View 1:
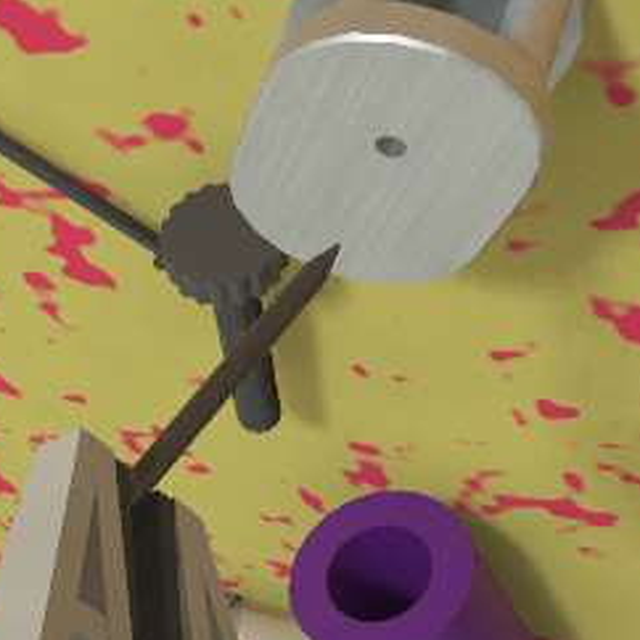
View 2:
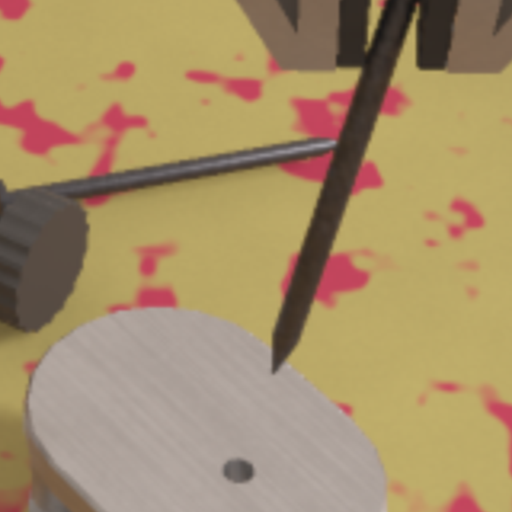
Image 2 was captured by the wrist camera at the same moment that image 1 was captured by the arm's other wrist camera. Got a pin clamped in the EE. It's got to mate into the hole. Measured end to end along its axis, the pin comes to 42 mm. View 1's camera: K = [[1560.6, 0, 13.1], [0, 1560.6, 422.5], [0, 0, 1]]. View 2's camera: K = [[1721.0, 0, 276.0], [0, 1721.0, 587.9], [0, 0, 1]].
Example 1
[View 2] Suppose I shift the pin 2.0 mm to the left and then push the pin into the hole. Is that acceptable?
No. Swing the pin's rear end 11° to the left and 14° toward the viewer, pivoting on its leading end. Then make that move, and guide it straight in.
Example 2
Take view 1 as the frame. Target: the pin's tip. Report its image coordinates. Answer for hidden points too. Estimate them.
(339, 244)
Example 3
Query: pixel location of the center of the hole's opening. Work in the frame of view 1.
(391, 147)
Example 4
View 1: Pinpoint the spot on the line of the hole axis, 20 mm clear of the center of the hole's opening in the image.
(324, 338)
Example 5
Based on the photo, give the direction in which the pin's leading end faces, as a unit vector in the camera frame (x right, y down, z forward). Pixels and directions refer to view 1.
[0.63, -0.70, 0.33]
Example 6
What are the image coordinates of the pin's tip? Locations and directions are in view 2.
(273, 373)
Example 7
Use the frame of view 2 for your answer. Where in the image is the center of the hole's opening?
(238, 470)
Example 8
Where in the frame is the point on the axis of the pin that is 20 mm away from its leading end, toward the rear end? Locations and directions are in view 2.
(349, 151)
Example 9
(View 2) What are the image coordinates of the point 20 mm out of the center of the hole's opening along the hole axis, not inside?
(255, 300)
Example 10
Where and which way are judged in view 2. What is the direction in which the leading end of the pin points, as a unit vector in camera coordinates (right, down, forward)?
[-0.28, 0.74, 0.61]
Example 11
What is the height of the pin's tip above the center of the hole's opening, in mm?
12.0
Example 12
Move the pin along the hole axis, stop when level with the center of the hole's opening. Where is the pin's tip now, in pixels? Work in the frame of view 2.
(261, 470)
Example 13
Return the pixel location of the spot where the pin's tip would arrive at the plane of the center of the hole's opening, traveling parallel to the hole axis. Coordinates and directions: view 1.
(378, 132)
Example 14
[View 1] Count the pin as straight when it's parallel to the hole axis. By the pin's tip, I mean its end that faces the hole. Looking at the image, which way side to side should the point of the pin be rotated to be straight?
Left
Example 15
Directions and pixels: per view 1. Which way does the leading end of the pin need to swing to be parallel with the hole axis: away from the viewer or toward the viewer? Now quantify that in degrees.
0°
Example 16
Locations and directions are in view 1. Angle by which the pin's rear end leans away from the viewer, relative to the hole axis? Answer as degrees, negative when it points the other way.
0
